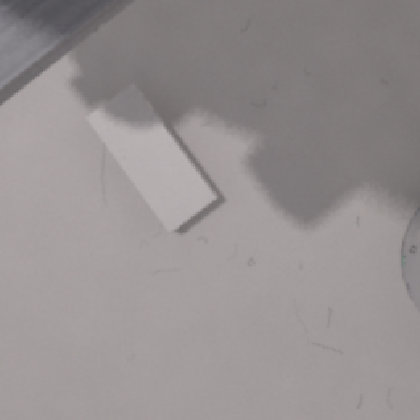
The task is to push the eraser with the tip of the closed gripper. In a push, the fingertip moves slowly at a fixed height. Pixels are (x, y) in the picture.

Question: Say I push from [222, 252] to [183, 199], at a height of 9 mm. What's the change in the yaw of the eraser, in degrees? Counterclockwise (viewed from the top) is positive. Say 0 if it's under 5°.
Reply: 0
